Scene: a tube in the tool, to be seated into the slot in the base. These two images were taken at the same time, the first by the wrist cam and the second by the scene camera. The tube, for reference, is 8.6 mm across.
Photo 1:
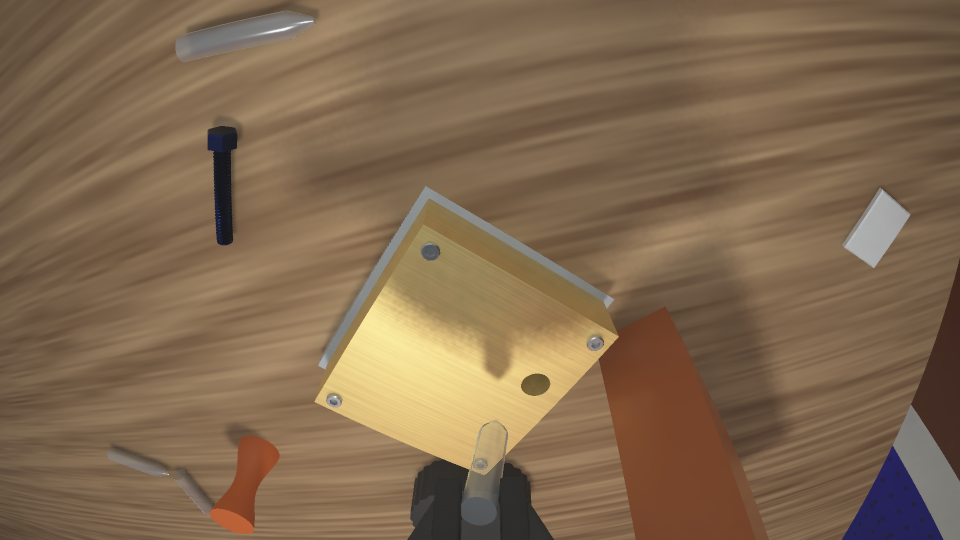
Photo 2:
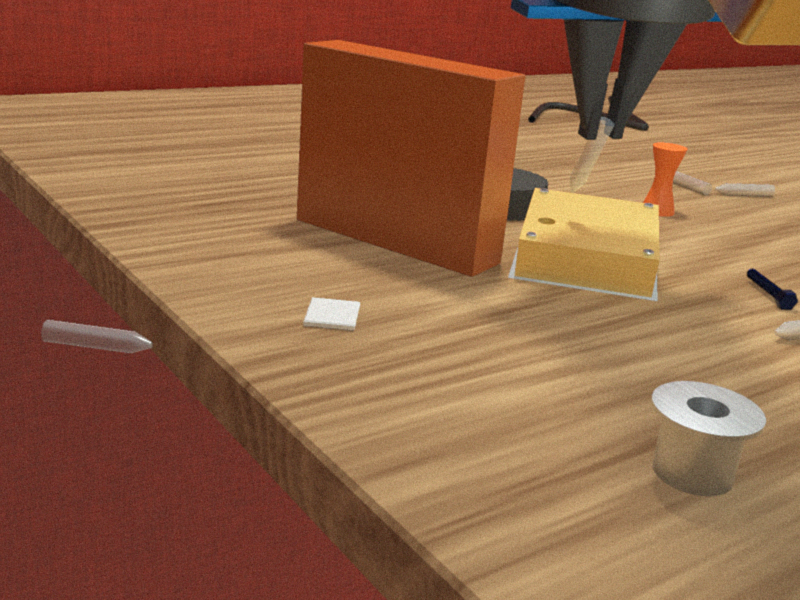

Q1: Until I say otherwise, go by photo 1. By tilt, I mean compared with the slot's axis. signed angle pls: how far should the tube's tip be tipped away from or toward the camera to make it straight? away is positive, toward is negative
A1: -17°
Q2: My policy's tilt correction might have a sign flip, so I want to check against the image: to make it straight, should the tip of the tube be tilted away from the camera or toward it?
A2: The tip should be tilted toward the camera.
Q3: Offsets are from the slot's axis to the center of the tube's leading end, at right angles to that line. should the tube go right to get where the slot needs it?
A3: yes
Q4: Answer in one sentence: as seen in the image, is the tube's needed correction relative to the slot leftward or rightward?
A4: Its needed correction is rightward.
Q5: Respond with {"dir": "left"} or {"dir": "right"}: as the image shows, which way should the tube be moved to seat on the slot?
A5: {"dir": "right"}
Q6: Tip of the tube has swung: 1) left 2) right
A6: 2
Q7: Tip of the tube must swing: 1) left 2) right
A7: 1
